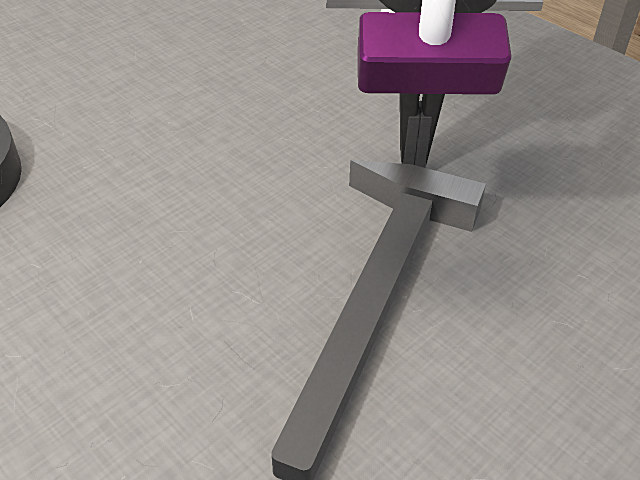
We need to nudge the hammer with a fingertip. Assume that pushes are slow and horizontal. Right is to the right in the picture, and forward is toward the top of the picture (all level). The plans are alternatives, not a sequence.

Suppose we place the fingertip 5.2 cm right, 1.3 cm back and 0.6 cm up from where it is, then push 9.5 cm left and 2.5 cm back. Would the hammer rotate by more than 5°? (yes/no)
yes

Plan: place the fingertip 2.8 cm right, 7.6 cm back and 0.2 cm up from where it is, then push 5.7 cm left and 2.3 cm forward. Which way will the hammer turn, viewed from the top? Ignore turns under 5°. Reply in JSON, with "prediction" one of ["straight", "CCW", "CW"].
{"prediction": "CW"}

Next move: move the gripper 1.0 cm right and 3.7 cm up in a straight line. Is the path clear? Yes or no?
Yes

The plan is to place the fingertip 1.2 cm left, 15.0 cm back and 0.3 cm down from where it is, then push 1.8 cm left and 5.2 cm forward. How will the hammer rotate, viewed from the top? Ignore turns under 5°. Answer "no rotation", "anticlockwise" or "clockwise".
clockwise

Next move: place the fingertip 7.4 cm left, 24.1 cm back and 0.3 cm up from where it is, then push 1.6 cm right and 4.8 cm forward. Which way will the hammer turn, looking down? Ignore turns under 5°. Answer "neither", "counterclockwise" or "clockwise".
neither

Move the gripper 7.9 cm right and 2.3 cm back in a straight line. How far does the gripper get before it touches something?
All the way
